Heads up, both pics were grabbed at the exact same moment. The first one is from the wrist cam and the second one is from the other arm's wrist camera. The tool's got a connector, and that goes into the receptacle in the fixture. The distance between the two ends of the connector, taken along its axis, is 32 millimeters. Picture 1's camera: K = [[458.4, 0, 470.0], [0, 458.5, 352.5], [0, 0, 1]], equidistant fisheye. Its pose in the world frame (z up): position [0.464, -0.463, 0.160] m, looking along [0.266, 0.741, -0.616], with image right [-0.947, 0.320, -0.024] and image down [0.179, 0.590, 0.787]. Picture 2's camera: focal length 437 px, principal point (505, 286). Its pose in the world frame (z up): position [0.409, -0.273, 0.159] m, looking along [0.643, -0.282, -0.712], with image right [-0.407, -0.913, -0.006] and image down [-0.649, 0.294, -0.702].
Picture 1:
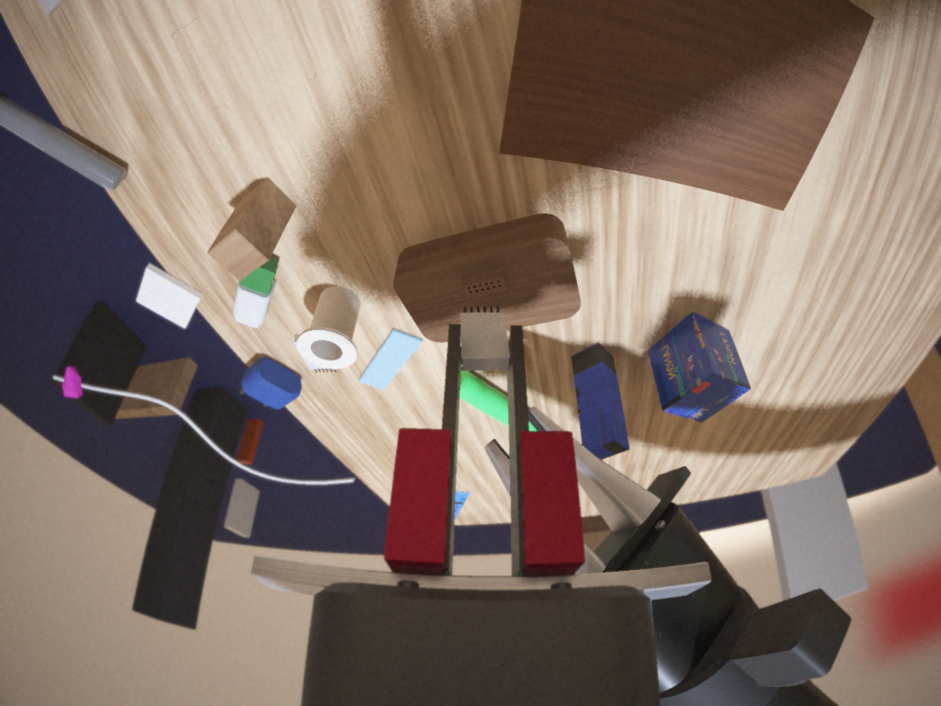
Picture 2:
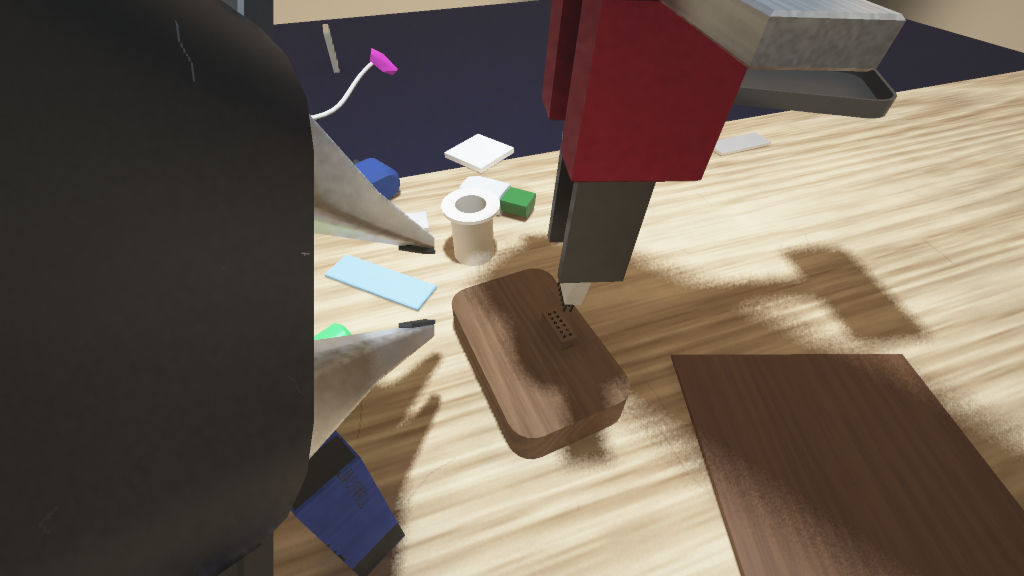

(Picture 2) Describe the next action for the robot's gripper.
Tilt the connector's tail end 11.4° left, pivoting on its tip. Twist it 19.0° counterclockwise, as seen from its tail end. Shift the connector 0.14 cm toward the camera. Then slide it straight in.

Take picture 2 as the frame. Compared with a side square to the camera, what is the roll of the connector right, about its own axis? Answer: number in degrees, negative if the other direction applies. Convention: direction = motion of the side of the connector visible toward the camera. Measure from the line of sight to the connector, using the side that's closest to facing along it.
27.5
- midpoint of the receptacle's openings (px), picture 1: (484, 287)
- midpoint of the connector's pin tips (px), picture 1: (481, 310)
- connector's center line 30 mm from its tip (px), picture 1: (485, 361)
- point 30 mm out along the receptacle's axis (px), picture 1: (484, 343)
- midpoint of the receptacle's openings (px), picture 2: (559, 323)
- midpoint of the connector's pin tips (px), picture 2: (564, 298)
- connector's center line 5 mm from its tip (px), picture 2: (567, 289)
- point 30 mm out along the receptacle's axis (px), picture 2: (566, 269)
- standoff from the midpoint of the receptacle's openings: 1.38 cm
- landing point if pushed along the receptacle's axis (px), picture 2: (560, 321)
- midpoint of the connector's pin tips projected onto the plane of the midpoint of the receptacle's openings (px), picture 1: (481, 285)

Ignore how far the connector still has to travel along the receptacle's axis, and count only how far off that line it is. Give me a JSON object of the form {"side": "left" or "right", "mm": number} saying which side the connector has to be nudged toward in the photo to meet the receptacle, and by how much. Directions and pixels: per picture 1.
{"side": "right", "mm": 1.2}

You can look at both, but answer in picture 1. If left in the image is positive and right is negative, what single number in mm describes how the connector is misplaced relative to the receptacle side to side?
+1.2 mm
